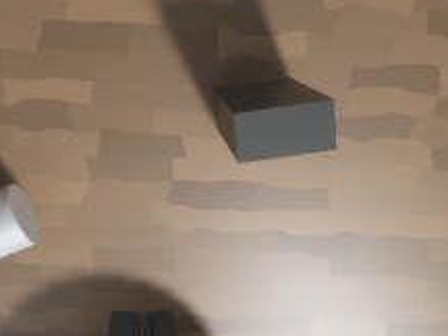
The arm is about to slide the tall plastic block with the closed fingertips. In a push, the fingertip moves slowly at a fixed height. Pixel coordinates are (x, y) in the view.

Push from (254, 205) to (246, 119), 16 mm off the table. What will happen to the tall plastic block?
It slides, and turns clockwise by about 15° (seen from above).
